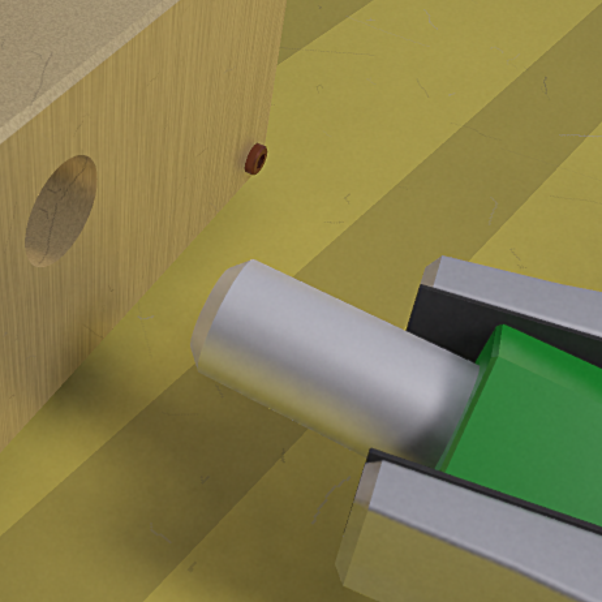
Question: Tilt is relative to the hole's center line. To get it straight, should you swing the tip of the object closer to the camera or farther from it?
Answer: farther

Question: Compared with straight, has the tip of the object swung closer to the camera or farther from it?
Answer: closer

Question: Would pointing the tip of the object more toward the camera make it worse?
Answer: Yes

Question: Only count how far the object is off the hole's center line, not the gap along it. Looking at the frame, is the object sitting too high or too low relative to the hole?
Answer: Too low

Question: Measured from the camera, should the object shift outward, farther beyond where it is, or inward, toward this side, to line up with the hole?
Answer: Inward

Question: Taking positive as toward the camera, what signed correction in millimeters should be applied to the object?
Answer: +3.2 mm
